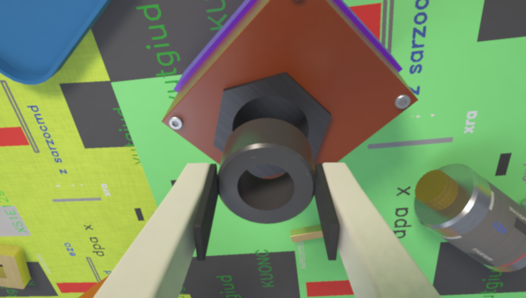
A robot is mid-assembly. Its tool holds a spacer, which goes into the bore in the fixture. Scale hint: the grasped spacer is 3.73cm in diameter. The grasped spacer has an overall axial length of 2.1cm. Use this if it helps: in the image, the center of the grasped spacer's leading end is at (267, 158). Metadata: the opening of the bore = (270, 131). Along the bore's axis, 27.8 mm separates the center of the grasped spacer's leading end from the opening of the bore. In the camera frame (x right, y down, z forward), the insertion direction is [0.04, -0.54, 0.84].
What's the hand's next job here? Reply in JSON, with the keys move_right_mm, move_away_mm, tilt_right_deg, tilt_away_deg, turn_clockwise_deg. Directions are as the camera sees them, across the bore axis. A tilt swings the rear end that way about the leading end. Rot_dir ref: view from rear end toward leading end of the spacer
{"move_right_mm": 0.7, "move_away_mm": 2.9, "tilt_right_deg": 0, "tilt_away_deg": 2, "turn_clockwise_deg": 0}
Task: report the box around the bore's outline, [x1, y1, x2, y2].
[232, 96, 308, 162]
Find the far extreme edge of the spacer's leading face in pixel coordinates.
(265, 193)
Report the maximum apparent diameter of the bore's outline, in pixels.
76 px
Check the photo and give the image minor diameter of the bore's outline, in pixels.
66 px
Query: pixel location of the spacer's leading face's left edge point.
(223, 155)
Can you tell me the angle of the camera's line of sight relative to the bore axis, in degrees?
30°
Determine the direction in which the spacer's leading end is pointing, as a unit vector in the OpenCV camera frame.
[0.04, -0.51, 0.86]
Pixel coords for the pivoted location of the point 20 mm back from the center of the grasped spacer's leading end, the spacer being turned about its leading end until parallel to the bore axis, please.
(265, 187)
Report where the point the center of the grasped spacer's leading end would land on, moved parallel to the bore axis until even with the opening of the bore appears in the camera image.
(269, 125)
